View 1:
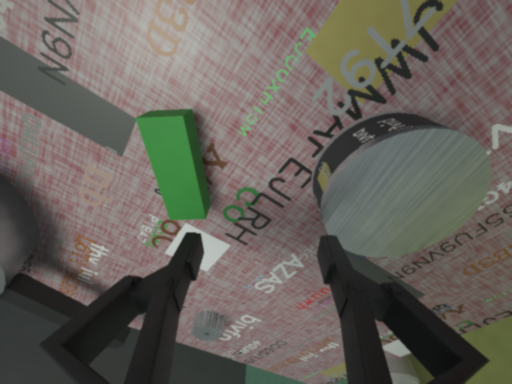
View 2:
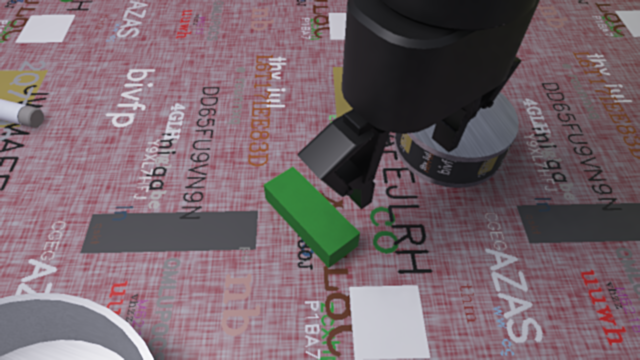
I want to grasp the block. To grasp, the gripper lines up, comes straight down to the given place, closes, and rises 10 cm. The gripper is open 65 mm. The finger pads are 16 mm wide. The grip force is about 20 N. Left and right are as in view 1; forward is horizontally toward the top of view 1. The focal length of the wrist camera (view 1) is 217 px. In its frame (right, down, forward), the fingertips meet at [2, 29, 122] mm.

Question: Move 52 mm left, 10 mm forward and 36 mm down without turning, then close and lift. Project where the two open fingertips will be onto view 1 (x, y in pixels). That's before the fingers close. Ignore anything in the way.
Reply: [139, 191] and [233, 193]

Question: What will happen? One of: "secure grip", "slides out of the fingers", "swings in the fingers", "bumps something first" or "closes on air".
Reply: secure grip
